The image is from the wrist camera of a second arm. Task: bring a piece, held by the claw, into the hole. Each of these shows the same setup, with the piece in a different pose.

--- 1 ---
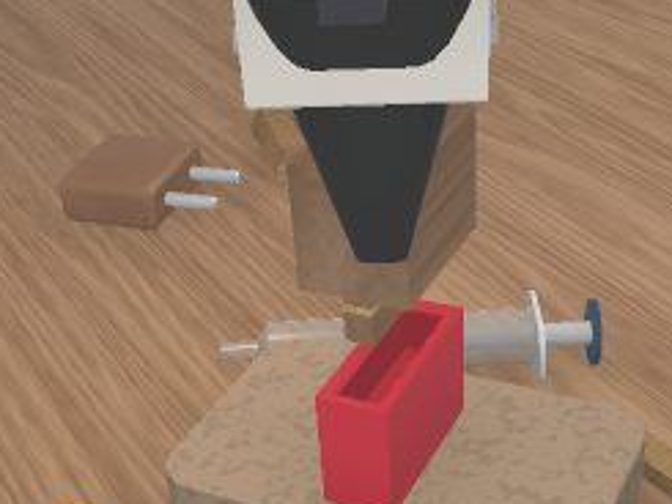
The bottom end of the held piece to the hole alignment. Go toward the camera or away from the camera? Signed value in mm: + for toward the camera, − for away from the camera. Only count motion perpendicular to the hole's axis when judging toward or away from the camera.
0
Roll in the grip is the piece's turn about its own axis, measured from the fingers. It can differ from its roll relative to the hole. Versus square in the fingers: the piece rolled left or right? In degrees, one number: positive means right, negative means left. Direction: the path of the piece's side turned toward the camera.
-22
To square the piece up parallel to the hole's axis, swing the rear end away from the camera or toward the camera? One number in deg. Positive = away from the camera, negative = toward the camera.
0
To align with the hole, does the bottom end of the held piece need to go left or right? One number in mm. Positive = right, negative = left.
0
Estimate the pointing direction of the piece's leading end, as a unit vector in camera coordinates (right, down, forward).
[0.07, 0.77, 0.63]
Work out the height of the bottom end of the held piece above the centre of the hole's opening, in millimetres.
10 mm

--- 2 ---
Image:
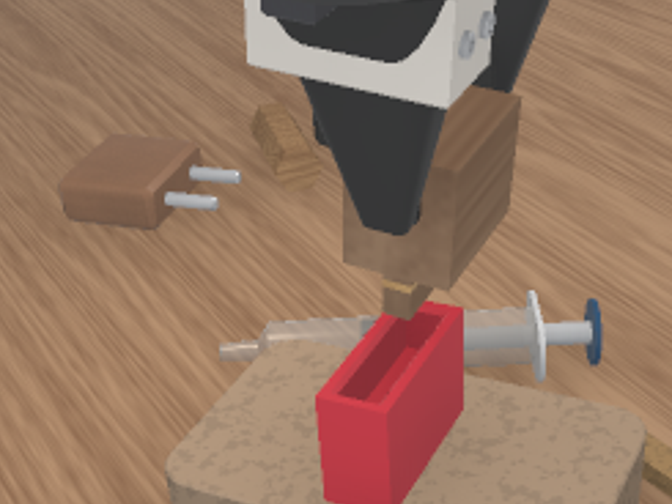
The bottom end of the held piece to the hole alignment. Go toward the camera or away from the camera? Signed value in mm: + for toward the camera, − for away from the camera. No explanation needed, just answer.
15
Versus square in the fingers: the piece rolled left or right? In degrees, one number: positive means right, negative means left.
0
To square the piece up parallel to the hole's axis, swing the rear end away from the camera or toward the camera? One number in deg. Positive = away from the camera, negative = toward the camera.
3
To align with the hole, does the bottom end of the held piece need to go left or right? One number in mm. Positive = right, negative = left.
-7
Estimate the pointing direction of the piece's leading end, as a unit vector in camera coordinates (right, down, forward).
[-0.01, 0.74, 0.67]
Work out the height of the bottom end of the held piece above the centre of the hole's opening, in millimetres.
7 mm

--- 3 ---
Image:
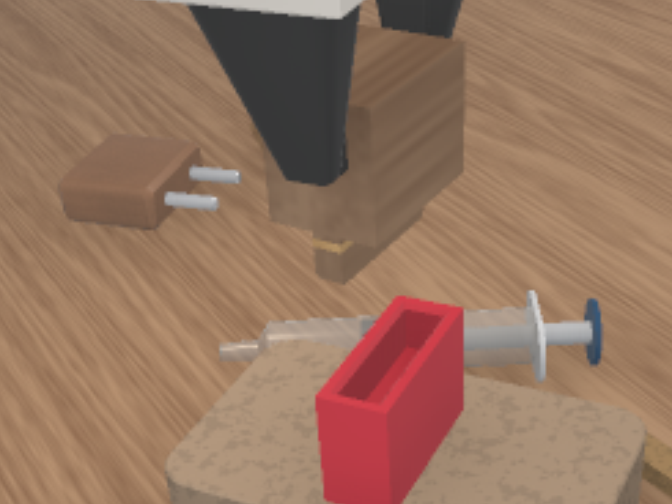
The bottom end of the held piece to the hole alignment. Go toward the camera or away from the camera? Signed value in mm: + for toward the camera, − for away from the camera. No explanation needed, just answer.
2
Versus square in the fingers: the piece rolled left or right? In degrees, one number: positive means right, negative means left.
-6
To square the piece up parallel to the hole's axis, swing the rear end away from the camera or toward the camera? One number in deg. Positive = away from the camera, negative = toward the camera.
-1
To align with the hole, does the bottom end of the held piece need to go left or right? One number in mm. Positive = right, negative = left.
3
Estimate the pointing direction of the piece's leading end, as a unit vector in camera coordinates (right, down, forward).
[0.05, 0.78, 0.63]
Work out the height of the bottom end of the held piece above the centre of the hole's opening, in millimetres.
22 mm

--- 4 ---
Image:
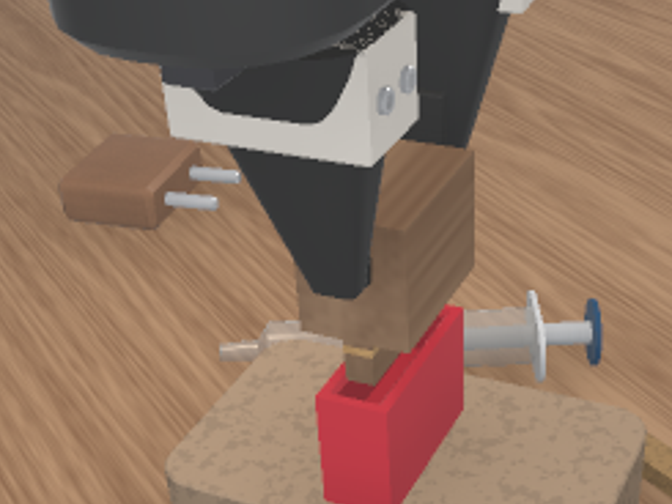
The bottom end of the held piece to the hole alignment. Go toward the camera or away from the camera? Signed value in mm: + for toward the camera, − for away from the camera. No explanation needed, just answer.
0
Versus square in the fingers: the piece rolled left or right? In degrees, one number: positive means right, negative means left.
0
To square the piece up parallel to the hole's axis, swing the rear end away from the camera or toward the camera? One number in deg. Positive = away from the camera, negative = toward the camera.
0
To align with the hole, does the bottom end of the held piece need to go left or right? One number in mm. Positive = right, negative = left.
0
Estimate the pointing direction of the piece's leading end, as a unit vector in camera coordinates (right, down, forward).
[0.06, 0.77, 0.63]
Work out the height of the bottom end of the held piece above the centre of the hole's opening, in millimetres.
2 mm

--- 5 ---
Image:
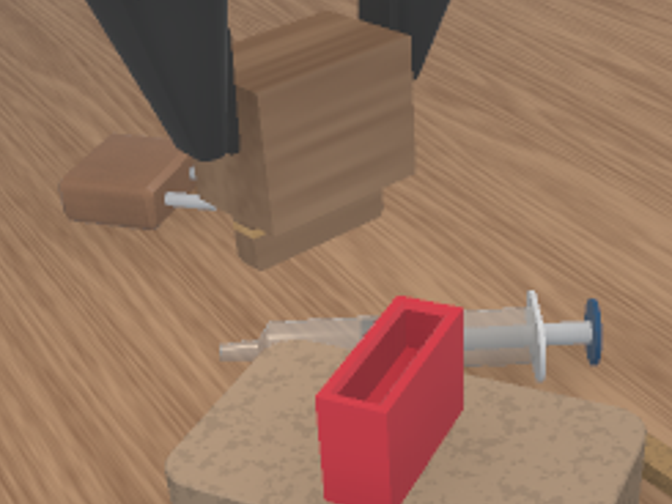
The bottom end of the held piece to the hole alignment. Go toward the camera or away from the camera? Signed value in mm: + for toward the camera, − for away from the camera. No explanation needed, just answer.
-1
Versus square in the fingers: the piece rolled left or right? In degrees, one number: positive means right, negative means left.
-1
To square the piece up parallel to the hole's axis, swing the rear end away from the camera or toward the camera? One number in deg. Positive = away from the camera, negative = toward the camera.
-1
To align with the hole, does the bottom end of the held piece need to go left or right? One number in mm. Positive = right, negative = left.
14
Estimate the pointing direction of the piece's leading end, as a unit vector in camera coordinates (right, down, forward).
[0.07, 0.79, 0.61]
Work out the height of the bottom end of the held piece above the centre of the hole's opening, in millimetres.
27 mm

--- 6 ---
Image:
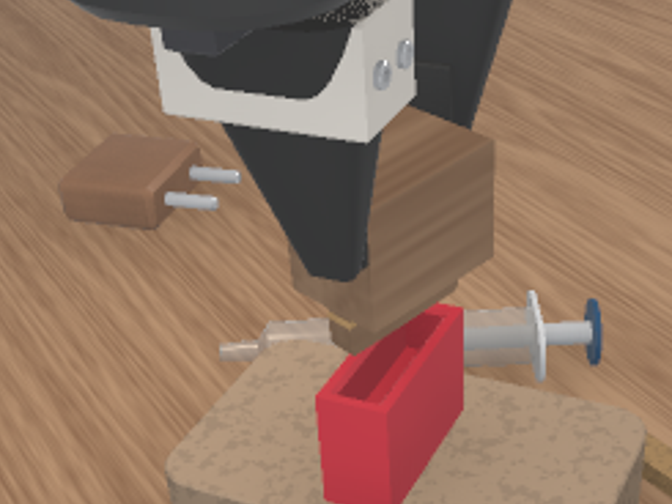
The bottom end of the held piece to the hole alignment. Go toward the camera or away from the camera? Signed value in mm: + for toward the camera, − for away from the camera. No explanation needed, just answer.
3
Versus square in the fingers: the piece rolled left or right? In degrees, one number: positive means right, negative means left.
-21
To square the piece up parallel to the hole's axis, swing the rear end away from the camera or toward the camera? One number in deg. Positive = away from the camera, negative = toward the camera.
3
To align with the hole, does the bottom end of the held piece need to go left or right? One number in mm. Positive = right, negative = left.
-1
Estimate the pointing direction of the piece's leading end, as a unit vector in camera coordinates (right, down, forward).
[0.07, 0.73, 0.68]
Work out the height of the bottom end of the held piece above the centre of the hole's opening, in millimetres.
6 mm

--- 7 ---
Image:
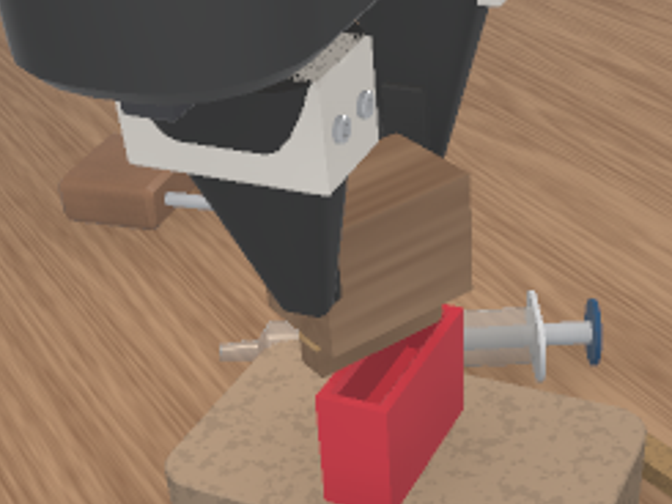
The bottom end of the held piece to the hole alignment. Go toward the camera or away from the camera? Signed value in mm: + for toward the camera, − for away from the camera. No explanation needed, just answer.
0
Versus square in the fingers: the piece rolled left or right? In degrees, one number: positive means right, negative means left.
-30
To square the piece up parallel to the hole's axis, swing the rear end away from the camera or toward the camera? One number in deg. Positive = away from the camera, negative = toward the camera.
2
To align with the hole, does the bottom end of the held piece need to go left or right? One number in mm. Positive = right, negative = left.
4
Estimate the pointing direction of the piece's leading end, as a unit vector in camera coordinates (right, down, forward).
[0.08, 0.74, 0.66]
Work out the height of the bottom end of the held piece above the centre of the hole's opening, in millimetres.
2 mm

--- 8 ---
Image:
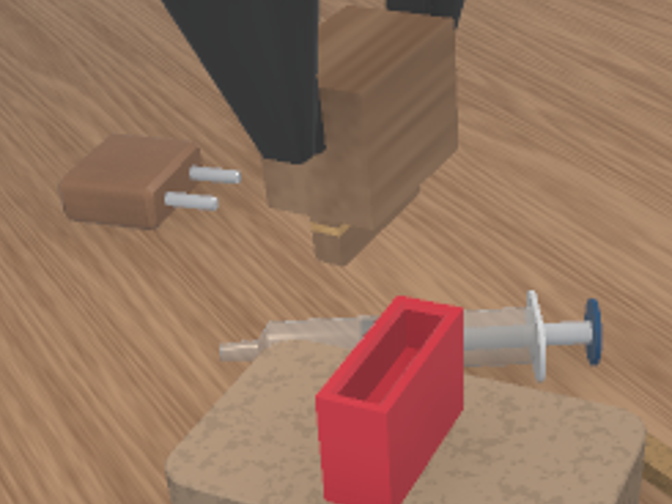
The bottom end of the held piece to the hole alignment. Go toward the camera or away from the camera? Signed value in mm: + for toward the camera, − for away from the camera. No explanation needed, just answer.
7
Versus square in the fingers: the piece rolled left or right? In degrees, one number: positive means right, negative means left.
3
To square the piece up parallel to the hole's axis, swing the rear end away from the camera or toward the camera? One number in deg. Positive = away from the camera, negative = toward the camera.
1
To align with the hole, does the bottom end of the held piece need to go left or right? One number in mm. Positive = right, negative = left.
3
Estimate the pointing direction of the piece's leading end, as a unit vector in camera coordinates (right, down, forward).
[0.09, 0.75, 0.65]
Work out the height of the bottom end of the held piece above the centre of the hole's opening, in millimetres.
24 mm
